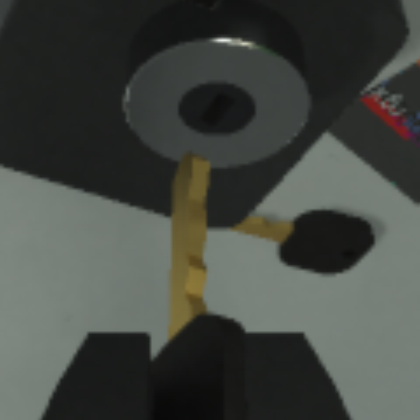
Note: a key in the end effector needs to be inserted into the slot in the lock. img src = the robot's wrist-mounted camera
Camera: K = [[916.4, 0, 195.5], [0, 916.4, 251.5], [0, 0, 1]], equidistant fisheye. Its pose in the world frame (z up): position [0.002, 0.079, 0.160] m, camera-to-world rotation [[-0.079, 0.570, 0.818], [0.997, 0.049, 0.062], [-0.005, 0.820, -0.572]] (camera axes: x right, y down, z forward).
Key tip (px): [191, 157]
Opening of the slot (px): [217, 109]
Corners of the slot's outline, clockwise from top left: [219, 92], [236, 98], [215, 125], [198, 120]
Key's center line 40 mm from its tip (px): [188, 389]
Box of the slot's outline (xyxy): [198, 92, 236, 125]
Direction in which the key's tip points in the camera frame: [0.01, -0.82, 0.58]
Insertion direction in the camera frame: [0.00, -0.82, 0.57]
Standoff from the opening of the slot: 13.8 mm
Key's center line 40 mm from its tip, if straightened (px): [189, 389]
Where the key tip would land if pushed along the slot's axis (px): [192, 94]
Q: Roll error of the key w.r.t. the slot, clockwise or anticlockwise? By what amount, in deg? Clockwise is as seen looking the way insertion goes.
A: Can't tell exactly from this view: somewhere between 18° clockwise and 11° anticlockwise. A closer look or another angle would help.
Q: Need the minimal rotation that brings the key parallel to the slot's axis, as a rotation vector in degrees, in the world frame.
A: [0, 0, 0]
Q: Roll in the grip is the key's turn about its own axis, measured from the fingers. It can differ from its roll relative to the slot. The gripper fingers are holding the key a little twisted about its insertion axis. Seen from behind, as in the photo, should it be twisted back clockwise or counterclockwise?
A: Counterclockwise
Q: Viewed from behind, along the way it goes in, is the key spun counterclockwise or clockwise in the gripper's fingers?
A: clockwise
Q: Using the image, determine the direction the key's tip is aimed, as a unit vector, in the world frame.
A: [0.00, 0.01, -1.00]
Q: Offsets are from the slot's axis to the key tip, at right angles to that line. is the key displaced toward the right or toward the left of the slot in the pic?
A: toward the left
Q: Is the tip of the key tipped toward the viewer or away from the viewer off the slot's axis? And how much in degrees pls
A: 0°
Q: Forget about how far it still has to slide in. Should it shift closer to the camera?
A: No
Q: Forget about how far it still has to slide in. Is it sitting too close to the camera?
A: Yes
